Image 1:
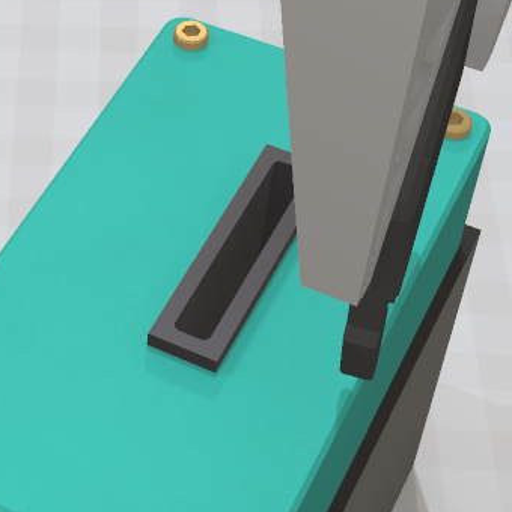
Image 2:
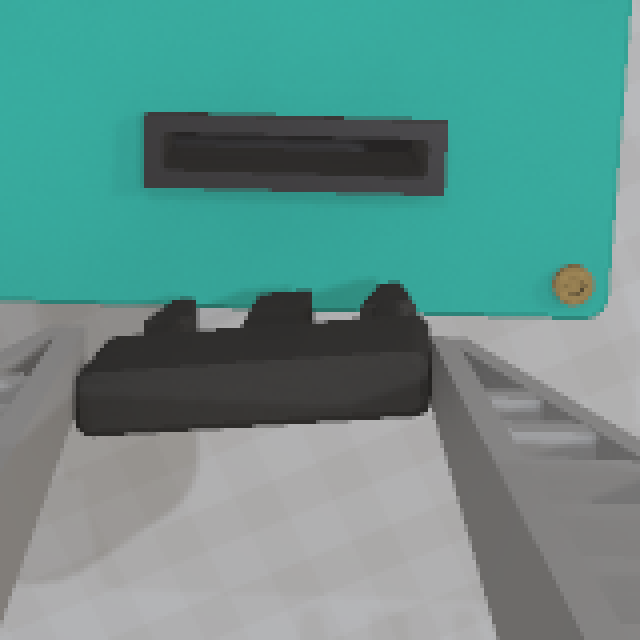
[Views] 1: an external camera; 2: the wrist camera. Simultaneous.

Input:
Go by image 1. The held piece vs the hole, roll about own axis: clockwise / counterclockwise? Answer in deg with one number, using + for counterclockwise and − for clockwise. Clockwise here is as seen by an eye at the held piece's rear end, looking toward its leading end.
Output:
8
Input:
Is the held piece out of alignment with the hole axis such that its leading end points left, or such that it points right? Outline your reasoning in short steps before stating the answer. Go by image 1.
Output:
Leading end at (383, 281)
10 mm back along its center line: (391, 238)
If it were straight, that would be at (394, 232)
The difference has a component of 2.9 px left
At about 7.79 px/mm, that's 2.9 / 7.79 = 0.4 mm
Its rear end leans asin(0.4 / 10) = 2° that way, so its leading end points right
Answer: Right
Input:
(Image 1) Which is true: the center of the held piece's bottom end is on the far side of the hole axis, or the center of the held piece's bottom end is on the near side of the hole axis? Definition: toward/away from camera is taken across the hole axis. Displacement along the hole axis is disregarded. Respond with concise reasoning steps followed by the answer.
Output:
Leading end at (383, 281), hole at (243, 246)
Gap along the axis ≈ 4.4 mm
Pushed straight in, it lands at (378, 301)
Its miss has a component of 28.9 px to the near side
Scale that way ≈ 5.29 px/mm
Offset = 28.9 / 5.29 = 5.5 mm
Answer: Near side
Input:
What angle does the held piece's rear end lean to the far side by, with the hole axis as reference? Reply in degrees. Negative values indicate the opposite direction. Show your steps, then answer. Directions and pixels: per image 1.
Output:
If it were straight, the held piece would be seen about 42° from end-on
It's seen about 35° from end-on
Its rear end leans 42 - 35 = 7° to the near side, so its leading end points to the far side
Answer: -7
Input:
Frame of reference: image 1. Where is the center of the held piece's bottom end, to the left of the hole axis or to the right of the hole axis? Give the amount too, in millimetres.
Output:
Right, 19.8 mm
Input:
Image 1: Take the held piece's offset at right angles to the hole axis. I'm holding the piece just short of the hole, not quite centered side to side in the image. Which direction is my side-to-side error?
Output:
Rightward.
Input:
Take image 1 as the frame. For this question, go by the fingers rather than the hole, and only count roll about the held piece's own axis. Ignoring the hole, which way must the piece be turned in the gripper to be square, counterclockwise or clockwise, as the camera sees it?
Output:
It must be turned clockwise in the gripper.
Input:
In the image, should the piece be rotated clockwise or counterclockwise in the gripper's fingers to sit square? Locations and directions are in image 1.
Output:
clockwise
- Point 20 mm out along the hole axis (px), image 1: (256, 149)
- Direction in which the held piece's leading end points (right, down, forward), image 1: [0.12, 0.61, 0.79]
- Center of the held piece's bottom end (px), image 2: (286, 306)
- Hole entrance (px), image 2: (295, 155)
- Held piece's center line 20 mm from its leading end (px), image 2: (269, 345)
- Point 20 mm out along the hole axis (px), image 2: (297, 179)
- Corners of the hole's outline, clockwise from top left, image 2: (162, 131), (429, 139), (427, 178), (161, 170)
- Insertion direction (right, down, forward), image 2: [0.02, -0.19, 0.98]
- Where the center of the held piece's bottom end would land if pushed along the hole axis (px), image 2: (286, 298)
